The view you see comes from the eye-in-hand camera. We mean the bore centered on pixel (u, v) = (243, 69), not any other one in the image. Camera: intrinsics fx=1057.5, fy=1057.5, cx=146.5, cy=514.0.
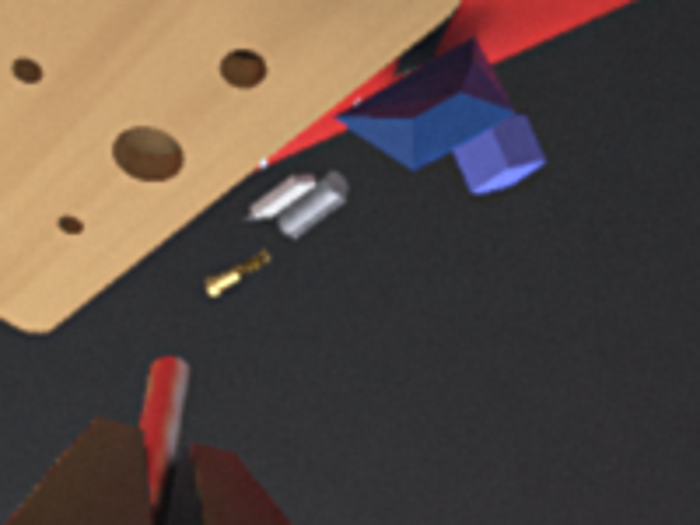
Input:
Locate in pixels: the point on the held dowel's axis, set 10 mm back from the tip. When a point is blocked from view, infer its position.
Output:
[160, 432]
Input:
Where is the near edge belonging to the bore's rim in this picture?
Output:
[247, 49]
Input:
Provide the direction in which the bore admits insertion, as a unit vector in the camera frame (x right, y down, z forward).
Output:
[0.16, -0.88, 0.45]
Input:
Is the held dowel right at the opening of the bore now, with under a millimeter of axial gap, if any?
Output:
no
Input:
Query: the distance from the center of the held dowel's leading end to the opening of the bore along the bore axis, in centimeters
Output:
4.3
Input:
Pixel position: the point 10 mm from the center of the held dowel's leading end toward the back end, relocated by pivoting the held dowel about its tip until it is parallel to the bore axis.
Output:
[160, 432]
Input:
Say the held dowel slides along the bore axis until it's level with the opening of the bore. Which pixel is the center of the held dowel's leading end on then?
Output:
[214, 131]
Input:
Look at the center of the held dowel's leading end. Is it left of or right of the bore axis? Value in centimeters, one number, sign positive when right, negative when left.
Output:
-0.3
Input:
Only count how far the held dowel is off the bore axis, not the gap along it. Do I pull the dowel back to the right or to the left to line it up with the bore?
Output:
right
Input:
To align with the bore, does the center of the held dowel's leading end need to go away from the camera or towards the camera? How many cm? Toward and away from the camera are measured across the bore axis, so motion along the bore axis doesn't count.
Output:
1.2 cm towards
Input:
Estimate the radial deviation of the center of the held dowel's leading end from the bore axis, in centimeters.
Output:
1.2
